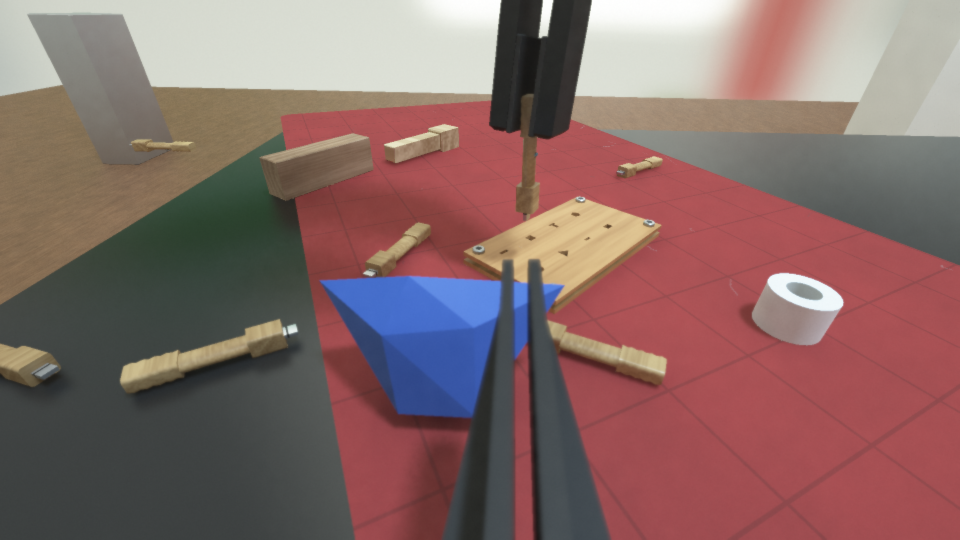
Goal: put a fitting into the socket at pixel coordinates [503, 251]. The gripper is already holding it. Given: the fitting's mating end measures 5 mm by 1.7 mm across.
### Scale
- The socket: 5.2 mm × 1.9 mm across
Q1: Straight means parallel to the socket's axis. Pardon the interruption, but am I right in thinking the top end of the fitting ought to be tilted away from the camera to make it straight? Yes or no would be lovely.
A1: No

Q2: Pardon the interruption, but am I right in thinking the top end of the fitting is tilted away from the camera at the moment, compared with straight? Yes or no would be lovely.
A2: Yes

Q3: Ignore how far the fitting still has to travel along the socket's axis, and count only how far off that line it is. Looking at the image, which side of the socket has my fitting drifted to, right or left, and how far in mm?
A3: Right, 10.0 mm

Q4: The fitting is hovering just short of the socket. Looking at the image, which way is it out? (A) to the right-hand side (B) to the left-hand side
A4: A

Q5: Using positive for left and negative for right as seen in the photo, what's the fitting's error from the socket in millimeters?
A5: -10.0 mm

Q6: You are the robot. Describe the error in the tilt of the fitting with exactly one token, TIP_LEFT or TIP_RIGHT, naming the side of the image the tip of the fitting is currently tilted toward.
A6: TIP_RIGHT

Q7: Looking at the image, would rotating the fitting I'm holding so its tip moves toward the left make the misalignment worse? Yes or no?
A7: No

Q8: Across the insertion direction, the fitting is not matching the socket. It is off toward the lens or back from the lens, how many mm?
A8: Toward the lens, 4.5 mm.
